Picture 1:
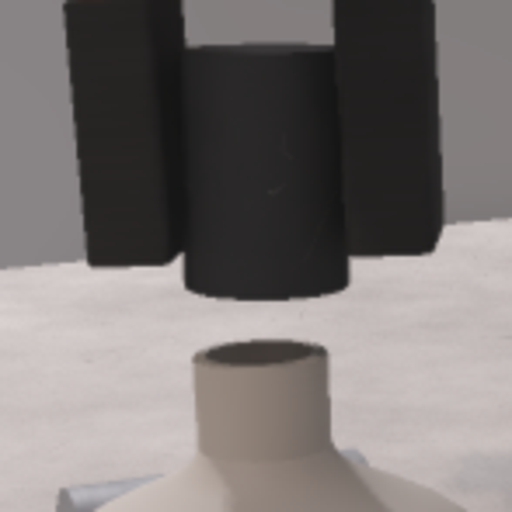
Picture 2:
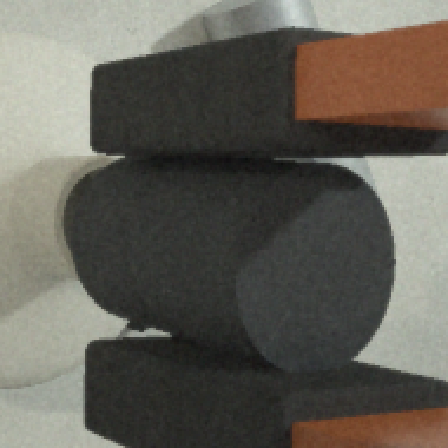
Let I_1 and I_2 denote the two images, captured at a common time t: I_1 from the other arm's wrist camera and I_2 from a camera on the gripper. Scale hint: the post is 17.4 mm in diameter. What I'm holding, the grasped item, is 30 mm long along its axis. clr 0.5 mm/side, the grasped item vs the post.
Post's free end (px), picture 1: (260, 352)
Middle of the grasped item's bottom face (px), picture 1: (267, 286)
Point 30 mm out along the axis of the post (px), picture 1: (248, 117)
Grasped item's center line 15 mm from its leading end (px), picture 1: (265, 167)
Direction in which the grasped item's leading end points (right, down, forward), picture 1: [0.01, 0.97, 0.25]
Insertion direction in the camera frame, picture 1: [0.04, 0.97, 0.25]
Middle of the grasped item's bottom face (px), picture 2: (141, 236)
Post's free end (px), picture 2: (108, 220)
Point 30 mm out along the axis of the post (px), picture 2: (264, 237)
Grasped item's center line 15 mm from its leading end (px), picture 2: (220, 250)
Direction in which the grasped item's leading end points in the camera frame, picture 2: [-0.44, -0.02, 0.90]
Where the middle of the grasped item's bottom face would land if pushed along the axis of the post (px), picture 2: (103, 231)
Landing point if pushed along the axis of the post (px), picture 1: (270, 353)
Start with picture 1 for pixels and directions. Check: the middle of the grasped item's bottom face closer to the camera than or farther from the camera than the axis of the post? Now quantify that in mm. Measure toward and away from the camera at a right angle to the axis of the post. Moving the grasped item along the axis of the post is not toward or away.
1 mm closer
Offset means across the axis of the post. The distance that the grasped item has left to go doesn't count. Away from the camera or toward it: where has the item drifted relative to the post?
Toward it
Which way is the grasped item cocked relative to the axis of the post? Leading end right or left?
Left
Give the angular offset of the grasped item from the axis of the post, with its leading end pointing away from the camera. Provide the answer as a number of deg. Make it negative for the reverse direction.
0
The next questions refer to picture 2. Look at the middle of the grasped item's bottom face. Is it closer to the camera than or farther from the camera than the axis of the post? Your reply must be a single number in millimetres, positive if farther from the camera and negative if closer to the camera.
-1
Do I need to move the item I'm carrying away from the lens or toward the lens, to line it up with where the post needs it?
I need to move it away from the lens.
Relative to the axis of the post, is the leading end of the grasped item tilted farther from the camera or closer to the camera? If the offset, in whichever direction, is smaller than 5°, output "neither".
neither
